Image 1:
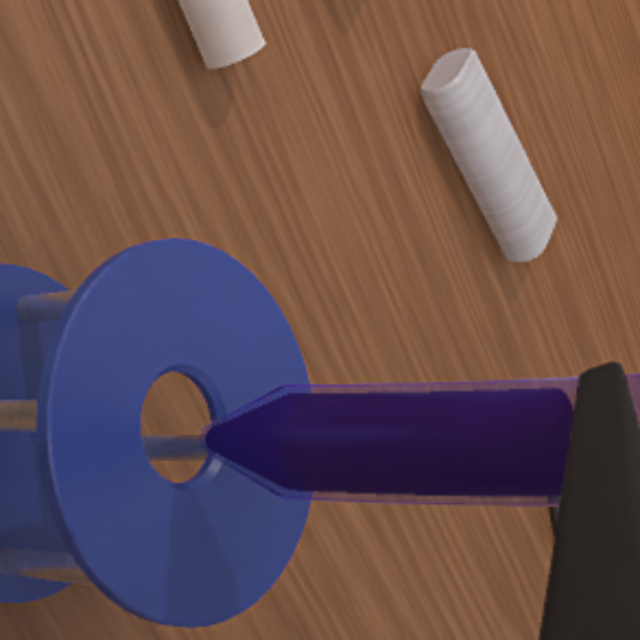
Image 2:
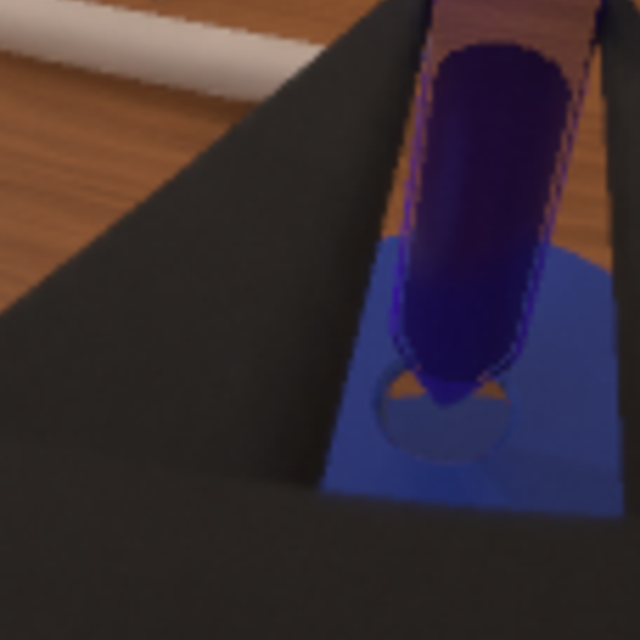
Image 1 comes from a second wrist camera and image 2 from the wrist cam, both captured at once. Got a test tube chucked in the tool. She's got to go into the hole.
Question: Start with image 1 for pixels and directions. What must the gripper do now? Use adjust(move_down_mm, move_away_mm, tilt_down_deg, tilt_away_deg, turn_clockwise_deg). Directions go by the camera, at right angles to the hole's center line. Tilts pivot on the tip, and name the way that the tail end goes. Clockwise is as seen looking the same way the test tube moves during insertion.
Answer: adjust(-1.9, 2.3, -3, -3, 0)
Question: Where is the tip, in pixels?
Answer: (208, 439)
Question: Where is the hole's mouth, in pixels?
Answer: (185, 427)
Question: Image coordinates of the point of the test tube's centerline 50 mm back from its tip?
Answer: (508, 443)
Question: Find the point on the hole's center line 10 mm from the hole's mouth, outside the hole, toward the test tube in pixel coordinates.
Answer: (234, 426)
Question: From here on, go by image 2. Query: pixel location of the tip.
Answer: (444, 393)
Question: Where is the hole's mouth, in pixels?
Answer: (445, 403)
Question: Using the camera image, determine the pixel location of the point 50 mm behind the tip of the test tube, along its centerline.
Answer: (494, 133)
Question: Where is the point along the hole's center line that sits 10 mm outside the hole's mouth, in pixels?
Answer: (448, 362)
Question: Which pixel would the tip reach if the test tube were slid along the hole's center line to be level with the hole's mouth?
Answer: (443, 421)
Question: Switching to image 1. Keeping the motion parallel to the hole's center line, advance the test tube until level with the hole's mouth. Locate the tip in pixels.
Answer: (176, 439)
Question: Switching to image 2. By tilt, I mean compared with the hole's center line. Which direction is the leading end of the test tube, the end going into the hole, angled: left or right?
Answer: left
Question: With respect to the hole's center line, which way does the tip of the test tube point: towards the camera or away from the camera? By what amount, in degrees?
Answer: towards, 0.3°
